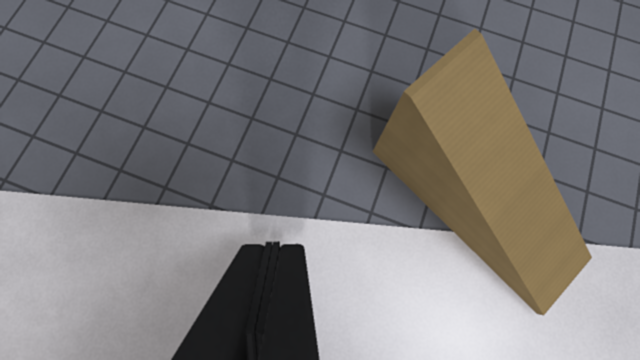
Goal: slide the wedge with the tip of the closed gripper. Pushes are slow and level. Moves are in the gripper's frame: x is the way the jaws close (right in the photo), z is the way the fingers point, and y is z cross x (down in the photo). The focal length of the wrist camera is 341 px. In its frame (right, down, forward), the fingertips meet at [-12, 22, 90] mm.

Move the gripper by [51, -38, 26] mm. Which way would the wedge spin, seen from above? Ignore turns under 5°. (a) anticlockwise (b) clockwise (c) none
b

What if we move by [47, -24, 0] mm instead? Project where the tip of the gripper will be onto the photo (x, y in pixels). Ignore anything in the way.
[464, 175]
